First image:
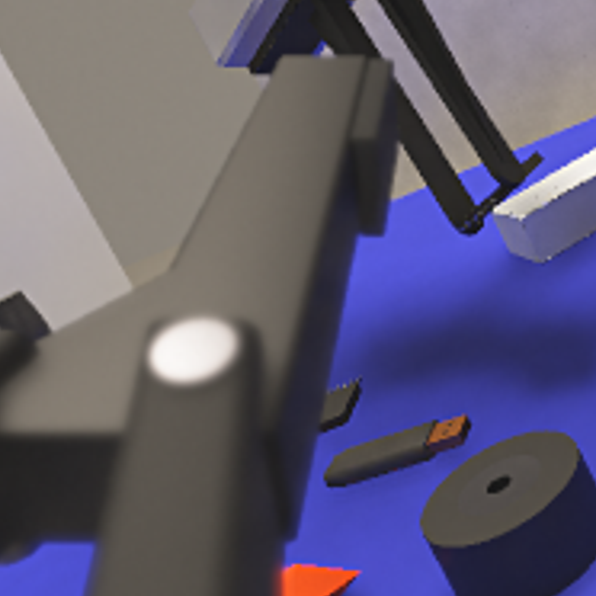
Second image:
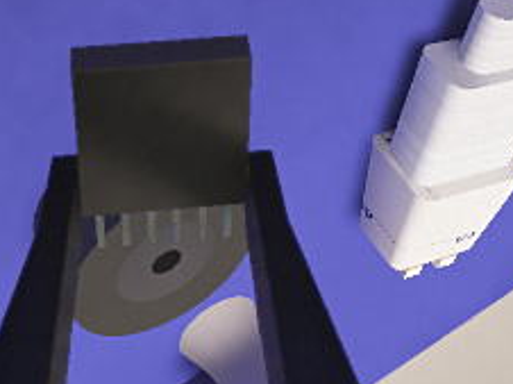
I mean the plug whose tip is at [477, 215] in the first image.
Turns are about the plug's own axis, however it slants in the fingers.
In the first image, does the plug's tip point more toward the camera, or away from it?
Toward

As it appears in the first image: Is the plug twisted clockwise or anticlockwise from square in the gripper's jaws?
Clockwise
